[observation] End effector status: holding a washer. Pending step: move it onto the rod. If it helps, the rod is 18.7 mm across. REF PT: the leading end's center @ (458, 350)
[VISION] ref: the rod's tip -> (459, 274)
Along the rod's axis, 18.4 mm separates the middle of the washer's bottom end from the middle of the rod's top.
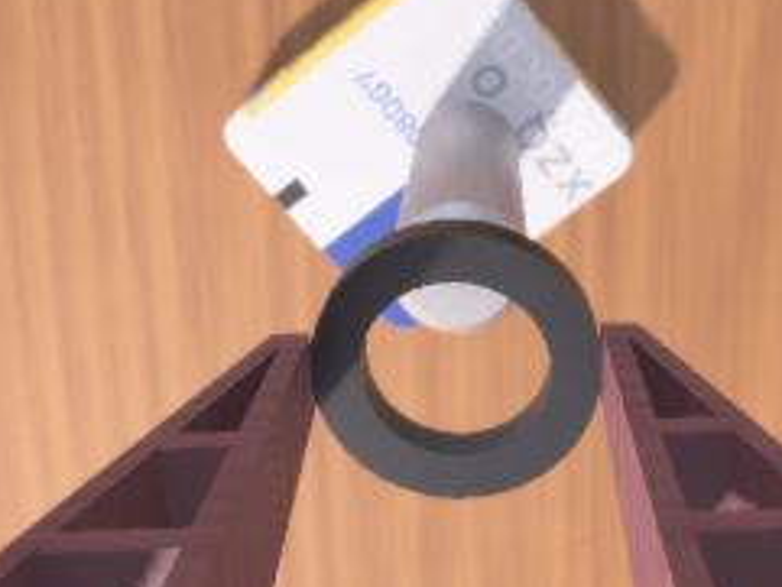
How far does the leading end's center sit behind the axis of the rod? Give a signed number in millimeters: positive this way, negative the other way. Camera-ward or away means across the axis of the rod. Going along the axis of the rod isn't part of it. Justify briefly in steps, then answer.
Leading end at (458, 350), rod at (459, 274)
Gap along the axis ≈ 18.4 mm
Pushed straight on, it lands at (461, 289)
Its miss has a component of 14.3 px away from the viewer
Scale that way ≈ 7.06 px/mm
Offset = 14.3 / 7.06 = 2.0 mm
So: 2.0
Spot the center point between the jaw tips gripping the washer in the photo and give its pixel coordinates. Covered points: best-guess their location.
(456, 366)
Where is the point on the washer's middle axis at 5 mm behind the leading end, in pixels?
(455, 370)
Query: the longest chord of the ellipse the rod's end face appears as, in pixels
112 px
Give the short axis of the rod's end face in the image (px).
103 px
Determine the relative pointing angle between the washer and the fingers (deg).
3 degrees
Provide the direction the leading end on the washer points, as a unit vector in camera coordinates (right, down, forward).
[0.03, -0.29, 0.96]
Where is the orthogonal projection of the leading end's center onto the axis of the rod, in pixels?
(456, 334)
